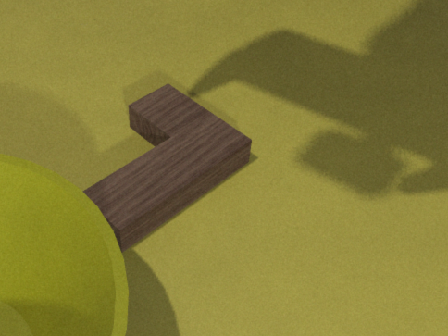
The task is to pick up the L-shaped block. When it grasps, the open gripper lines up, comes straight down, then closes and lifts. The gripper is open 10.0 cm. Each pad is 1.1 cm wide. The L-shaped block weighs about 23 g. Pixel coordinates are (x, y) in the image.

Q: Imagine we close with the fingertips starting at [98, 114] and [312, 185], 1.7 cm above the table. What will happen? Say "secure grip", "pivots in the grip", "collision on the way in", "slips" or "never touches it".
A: never touches it
